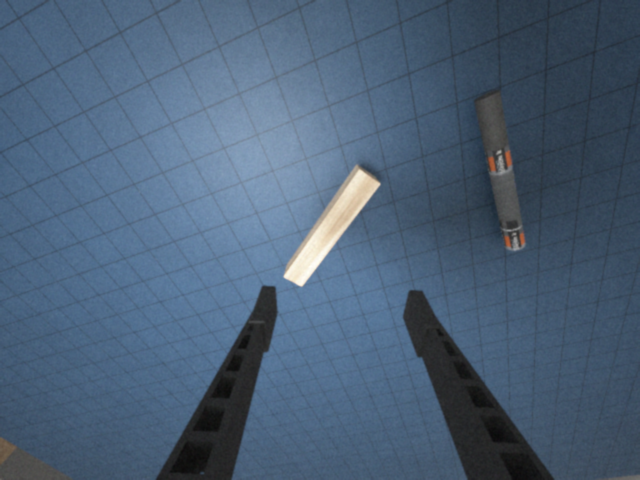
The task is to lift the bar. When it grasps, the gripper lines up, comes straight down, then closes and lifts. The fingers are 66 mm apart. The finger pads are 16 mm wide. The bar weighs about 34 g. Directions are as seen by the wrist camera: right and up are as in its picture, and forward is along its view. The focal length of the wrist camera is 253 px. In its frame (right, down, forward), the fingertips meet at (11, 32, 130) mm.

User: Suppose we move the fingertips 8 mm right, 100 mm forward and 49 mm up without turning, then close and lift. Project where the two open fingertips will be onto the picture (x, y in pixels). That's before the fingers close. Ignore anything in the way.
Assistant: (303, 219) and (376, 221)

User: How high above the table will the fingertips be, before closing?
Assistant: 12 mm

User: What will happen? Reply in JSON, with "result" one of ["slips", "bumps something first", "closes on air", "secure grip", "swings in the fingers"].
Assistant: {"result": "secure grip"}
